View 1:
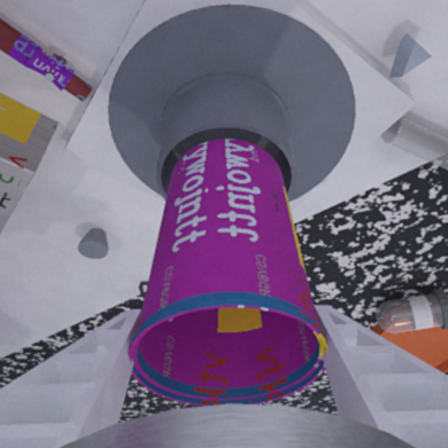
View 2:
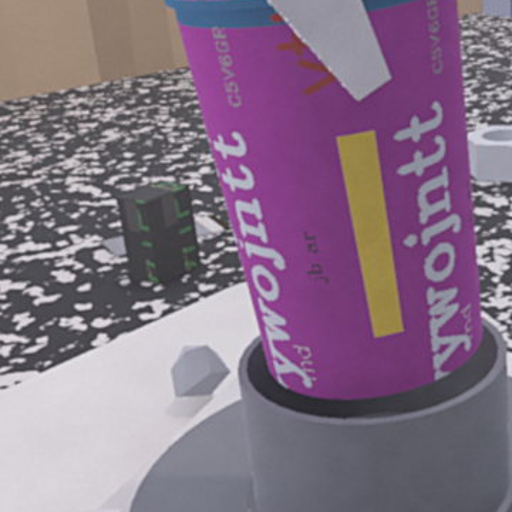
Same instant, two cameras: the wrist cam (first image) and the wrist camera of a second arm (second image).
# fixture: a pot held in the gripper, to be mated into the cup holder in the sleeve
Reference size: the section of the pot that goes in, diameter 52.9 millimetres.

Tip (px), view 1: (227, 187)
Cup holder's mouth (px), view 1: (226, 181)
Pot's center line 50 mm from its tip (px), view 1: (228, 268)
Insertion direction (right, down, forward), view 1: [-0.04, -0.72, 0.69]
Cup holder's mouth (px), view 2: (373, 353)
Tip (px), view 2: (375, 341)
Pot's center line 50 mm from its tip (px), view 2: (342, 146)
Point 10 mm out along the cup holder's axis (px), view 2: (369, 316)
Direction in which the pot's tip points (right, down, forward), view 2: [0.12, 0.91, 0.40]
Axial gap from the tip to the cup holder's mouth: 3.0 mm
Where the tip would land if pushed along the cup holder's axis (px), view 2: (376, 352)
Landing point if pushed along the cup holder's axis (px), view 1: (227, 182)
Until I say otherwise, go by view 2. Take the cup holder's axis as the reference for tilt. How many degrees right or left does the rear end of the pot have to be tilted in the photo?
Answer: 4.4° right.
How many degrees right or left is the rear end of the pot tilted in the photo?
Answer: 4.4° left.
